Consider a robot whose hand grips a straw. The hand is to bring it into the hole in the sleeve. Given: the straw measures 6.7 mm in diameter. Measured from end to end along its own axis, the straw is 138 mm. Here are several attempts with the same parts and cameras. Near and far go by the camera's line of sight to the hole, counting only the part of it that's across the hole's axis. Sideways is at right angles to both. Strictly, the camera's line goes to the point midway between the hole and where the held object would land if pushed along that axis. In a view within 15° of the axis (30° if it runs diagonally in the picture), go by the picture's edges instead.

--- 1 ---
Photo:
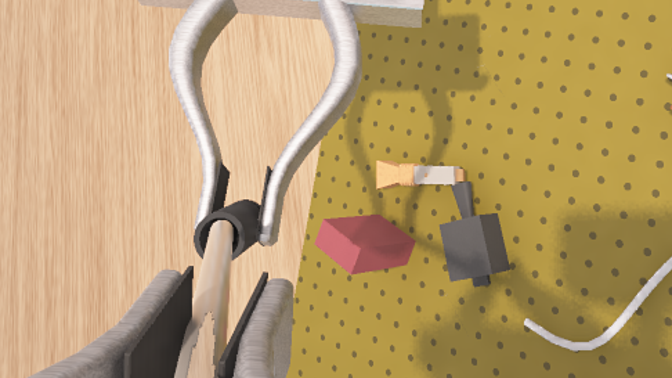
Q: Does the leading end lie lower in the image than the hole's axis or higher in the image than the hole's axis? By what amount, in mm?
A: higher, 1.4 mm
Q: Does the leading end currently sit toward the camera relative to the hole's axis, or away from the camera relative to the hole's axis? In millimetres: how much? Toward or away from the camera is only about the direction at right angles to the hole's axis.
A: toward, 7.7 mm
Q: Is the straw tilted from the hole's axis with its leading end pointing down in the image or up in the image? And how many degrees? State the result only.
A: up, 7°
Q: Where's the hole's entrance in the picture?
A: [219, 238]
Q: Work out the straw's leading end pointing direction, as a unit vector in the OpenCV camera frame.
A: [-0.21, 0.13, 0.97]

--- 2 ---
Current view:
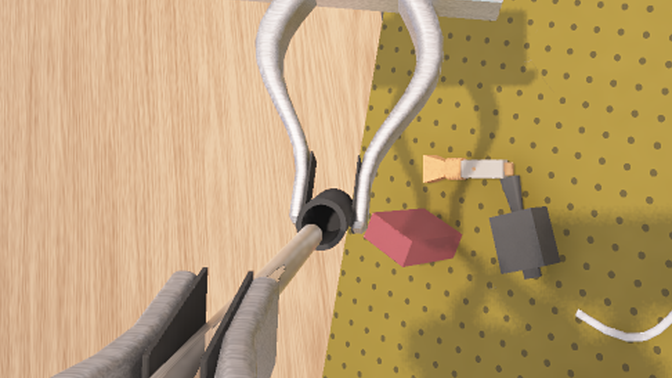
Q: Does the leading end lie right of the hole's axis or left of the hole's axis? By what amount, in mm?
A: 0.0 mm
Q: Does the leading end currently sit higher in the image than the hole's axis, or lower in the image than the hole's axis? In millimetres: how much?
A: 0.0 mm
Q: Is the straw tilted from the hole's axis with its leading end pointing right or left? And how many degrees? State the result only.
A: 0°
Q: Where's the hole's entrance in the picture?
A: [321, 224]
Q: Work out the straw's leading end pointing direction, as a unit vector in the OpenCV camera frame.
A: [0.02, 0.14, 0.99]

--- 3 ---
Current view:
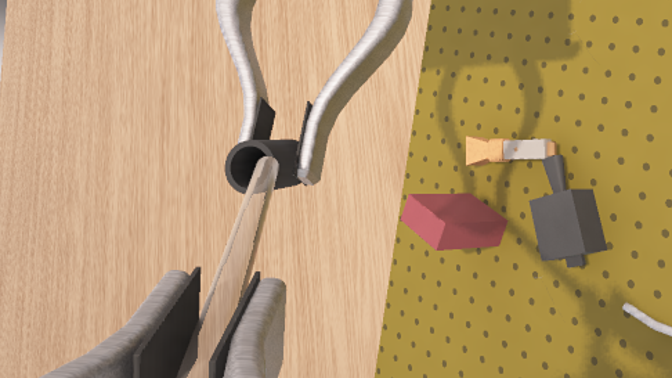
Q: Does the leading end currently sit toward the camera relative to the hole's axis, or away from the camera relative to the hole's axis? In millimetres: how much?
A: toward, 8.4 mm
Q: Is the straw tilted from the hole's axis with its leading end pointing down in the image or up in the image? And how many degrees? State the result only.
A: up, 15°
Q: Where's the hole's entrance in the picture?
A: [249, 167]
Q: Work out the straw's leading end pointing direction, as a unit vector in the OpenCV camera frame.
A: [-0.09, -0.06, 0.99]

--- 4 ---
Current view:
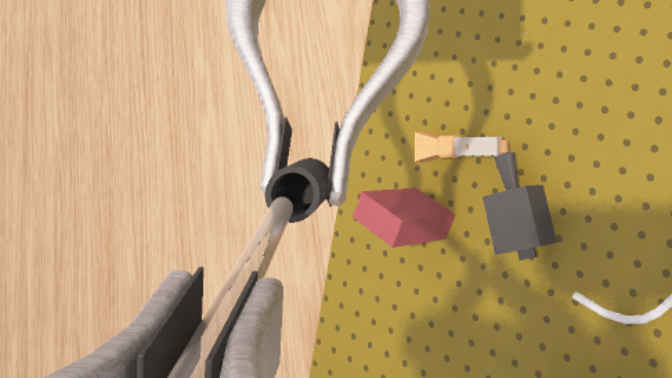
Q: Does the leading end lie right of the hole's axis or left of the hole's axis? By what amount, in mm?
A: left, 2.8 mm
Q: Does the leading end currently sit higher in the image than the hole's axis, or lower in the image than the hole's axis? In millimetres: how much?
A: lower, 3.9 mm
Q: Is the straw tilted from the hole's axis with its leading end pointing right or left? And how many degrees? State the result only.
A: left, 5°
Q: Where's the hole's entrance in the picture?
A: [292, 194]
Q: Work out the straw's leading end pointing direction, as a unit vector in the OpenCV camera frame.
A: [-0.06, 0.06, 1.00]

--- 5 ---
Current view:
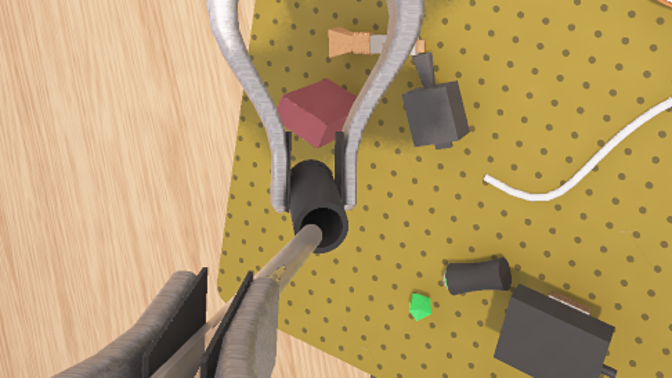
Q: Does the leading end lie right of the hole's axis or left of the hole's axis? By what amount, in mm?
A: left, 3.5 mm
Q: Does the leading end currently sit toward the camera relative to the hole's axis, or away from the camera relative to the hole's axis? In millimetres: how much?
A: away, 0.3 mm
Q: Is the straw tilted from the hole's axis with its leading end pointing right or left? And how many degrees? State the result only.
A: right, 9°
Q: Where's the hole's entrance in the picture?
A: [321, 227]
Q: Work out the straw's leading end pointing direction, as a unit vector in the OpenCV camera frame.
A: [0.02, 0.14, 0.99]

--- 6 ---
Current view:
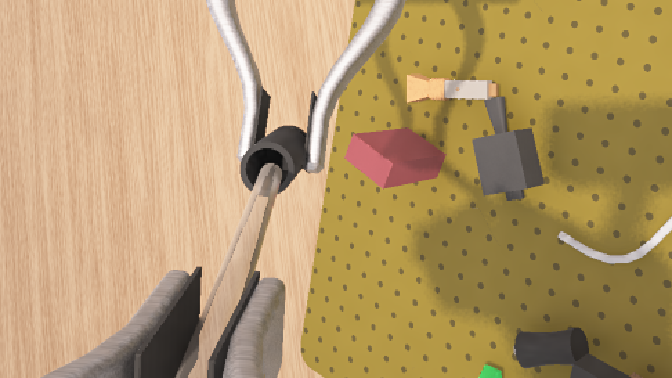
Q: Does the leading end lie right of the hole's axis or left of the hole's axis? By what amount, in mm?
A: right, 1.8 mm
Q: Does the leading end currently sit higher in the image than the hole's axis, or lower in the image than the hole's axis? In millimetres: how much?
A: lower, 1.0 mm
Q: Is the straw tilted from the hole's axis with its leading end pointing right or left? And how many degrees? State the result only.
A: left, 7°
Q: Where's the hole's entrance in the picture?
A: [266, 169]
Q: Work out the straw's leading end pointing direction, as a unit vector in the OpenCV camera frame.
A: [-0.09, -0.04, 1.00]

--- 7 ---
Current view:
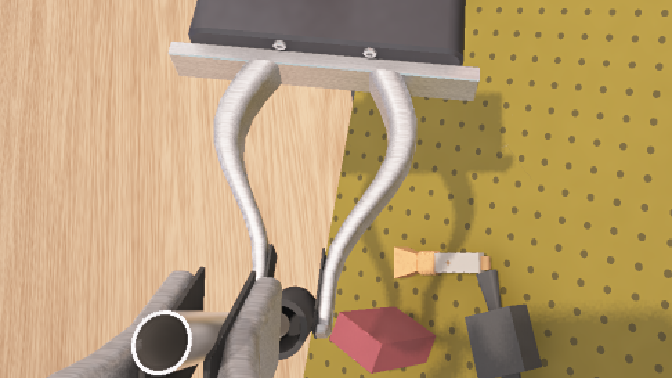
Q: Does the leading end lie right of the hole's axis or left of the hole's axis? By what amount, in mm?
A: right, 0.1 mm
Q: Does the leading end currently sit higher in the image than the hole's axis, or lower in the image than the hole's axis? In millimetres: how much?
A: higher, 1.6 mm
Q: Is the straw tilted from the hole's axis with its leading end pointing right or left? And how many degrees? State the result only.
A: left, 2°
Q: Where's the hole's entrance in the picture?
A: [278, 329]
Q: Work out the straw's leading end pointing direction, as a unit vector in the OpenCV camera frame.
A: [-0.06, 0.38, 0.92]

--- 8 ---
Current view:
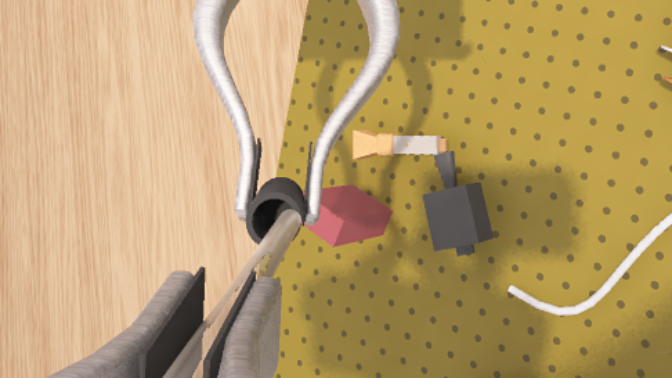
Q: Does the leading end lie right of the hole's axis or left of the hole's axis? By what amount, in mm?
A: right, 4.8 mm
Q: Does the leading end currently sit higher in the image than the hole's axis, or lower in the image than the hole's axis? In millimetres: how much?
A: 0.0 mm
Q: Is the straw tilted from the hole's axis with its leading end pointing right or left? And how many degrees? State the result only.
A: right, 4°
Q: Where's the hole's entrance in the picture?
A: [273, 220]
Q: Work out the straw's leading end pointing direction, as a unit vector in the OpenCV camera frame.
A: [-0.03, 0.10, 0.99]
